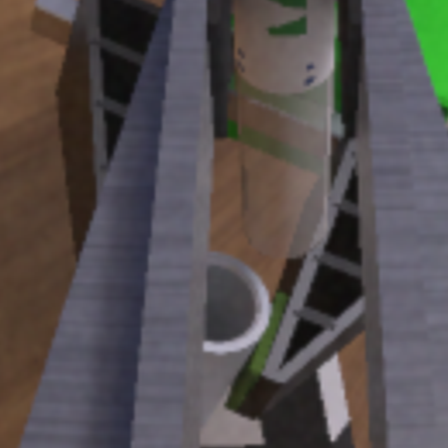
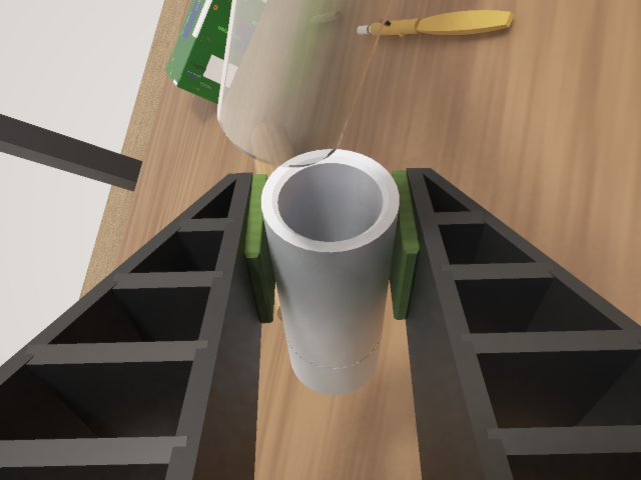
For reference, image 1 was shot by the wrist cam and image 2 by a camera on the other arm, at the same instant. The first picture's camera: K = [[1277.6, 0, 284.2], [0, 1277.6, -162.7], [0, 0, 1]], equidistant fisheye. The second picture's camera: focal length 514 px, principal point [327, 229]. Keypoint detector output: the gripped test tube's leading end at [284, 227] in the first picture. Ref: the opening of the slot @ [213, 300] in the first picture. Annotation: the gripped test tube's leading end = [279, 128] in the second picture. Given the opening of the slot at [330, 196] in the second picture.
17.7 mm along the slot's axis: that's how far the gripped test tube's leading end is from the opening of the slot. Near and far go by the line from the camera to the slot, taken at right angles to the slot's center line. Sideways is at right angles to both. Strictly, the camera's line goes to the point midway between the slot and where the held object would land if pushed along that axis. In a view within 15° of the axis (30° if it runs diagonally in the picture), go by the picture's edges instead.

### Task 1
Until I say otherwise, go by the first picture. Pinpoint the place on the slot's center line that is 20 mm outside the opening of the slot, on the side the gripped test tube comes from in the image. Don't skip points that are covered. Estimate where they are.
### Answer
[246, 237]
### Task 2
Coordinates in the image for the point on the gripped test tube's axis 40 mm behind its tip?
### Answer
[284, 53]
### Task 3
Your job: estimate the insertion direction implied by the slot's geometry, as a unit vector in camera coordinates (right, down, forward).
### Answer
[-0.29, 0.74, 0.60]
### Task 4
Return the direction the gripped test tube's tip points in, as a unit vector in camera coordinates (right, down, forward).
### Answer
[0.00, 0.80, 0.60]
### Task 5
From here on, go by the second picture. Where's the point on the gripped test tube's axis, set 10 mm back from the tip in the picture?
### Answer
[300, 43]
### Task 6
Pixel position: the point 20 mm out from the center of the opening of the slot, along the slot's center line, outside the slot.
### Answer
[326, 73]
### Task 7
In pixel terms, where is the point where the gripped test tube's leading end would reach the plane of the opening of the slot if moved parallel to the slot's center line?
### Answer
[291, 232]
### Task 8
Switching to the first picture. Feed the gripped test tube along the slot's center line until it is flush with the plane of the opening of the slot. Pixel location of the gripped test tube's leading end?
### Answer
[253, 283]
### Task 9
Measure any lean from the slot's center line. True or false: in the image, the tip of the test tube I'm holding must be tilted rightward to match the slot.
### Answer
False
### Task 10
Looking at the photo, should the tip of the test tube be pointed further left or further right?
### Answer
It should be pointed further left.
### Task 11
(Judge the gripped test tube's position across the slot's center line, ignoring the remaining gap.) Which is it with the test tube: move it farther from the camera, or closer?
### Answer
Move it closer to the camera, 6.8 mm.
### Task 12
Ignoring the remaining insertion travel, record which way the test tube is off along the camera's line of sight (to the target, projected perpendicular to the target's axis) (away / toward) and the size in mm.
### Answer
Away, 6.8 mm
